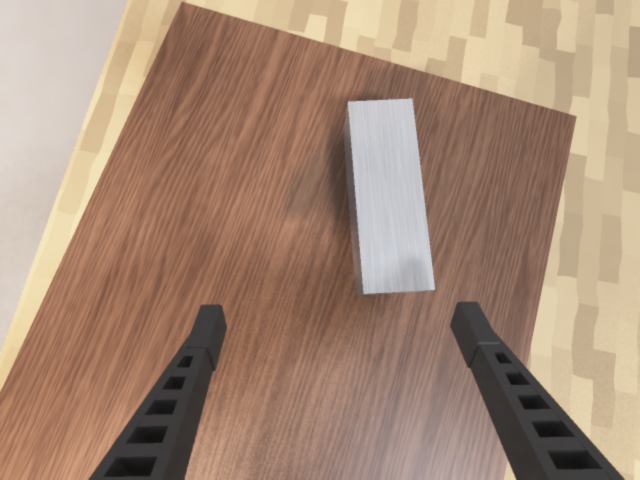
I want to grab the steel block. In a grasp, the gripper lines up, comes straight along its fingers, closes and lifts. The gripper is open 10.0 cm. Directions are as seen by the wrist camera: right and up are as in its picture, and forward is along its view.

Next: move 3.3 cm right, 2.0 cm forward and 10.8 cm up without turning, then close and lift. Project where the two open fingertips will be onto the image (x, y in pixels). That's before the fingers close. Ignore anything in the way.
(301, 88) and (502, 88)

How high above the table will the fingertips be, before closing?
6.5 cm

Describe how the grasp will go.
The fingers miss it, and close on air.
